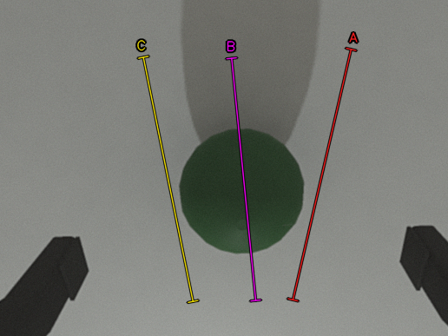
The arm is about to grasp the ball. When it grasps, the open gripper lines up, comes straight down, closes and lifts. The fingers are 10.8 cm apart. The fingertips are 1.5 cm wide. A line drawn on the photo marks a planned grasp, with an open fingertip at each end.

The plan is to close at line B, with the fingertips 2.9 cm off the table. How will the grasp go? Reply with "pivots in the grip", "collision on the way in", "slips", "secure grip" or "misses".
secure grip
